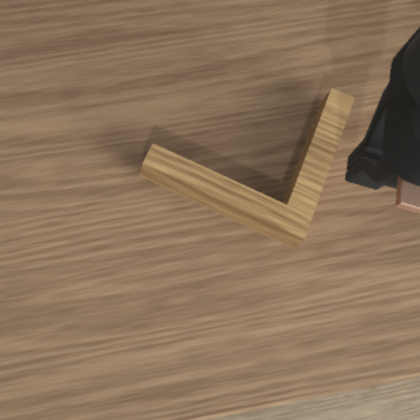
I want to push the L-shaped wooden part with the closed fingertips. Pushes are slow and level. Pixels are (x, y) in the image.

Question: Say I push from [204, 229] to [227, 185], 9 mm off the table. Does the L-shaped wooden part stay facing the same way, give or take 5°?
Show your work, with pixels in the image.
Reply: In the image, it goes mostly up.
The center of mass is at [267, 176].
The push's line passes left of the center of mass.
Pushing up, left of the center of mass, turns it clockwise.
Answer: No
